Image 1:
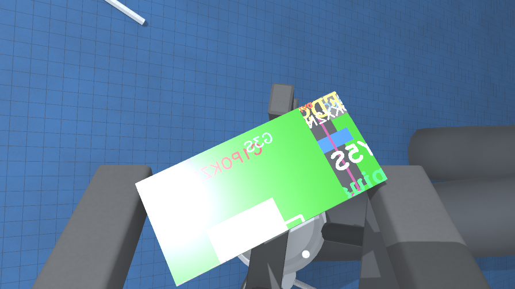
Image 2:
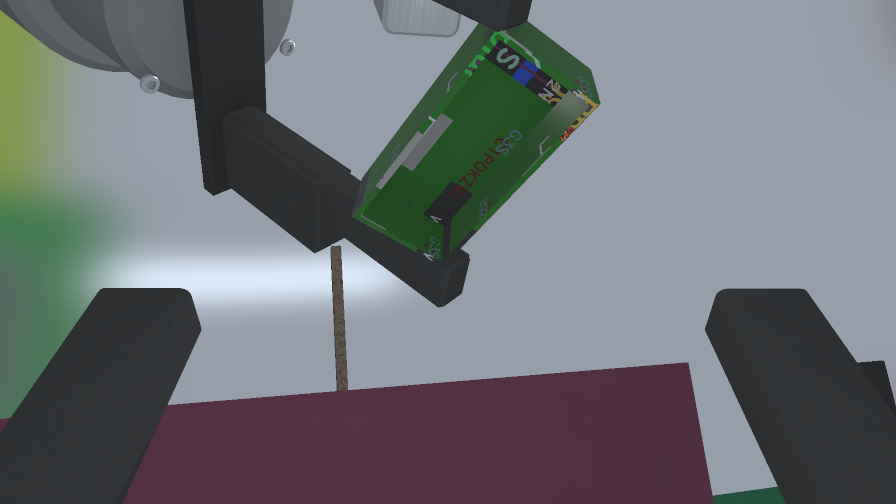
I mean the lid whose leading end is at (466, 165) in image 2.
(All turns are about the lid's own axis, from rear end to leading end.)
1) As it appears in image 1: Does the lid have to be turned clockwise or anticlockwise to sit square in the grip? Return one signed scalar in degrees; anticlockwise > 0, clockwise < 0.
-26
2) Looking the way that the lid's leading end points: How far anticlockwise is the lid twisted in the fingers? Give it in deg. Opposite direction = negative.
26
